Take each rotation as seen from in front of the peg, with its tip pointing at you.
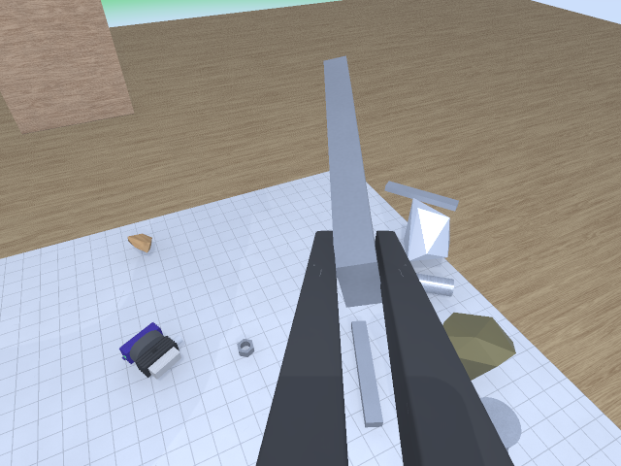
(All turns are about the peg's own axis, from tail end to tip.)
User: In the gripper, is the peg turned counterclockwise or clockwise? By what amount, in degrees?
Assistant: clockwise, 13 degrees
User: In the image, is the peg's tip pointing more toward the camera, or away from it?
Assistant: away
